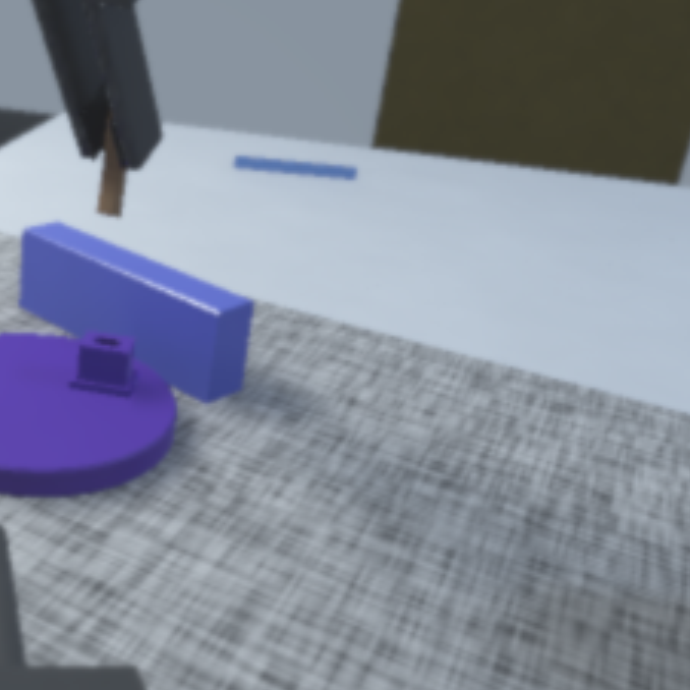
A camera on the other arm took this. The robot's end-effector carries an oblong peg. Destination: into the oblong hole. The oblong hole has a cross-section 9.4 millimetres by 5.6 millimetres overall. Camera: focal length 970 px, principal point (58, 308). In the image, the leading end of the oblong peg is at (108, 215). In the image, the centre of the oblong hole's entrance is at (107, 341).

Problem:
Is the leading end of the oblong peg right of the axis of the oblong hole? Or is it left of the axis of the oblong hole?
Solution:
left

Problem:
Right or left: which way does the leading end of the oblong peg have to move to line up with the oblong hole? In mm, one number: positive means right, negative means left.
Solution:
+3.0

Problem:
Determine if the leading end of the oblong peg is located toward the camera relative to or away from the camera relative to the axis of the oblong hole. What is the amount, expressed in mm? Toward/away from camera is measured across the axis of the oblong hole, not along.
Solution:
Can't tell exactly from this view: probably between 4.0 mm toward and 7.0 mm away. I'd look again from closer, or from another side.

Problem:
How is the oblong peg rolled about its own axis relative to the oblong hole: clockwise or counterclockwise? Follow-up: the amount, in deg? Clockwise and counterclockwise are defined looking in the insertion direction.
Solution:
Unclear from this view: probably between 36 degrees clockwise and 16 degrees counterclockwise. A closer look or another angle would help.

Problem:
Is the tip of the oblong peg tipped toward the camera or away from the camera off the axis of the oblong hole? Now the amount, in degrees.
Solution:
Unclear from this view: somewhere between 24 degrees toward and 6 degrees away. A closer look or another angle would help.

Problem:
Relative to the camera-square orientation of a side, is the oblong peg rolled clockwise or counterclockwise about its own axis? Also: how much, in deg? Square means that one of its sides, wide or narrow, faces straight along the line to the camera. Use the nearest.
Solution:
Hard to tell from this view: probably between 69 degrees clockwise and 18 degrees clockwise. I'd look again from closer, or from another side.

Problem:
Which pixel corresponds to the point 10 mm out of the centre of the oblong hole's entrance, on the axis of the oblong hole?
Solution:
(110, 313)

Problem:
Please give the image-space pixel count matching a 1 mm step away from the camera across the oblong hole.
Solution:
1.3

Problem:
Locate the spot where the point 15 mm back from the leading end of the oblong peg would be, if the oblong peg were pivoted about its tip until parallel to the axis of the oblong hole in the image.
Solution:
(112, 167)

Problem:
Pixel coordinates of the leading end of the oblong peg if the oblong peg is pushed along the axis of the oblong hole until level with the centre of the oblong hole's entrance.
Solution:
(98, 340)

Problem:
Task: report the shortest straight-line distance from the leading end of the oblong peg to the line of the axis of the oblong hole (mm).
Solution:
3.0 mm
